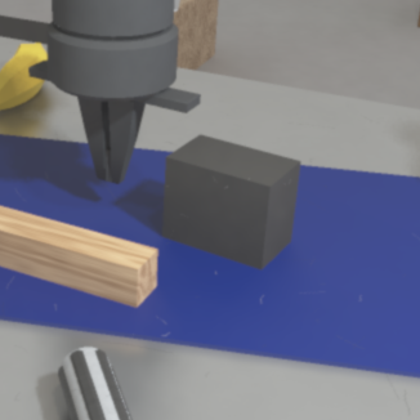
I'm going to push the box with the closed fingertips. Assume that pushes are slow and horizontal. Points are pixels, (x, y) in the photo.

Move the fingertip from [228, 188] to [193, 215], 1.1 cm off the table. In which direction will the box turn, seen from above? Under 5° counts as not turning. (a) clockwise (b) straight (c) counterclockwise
c
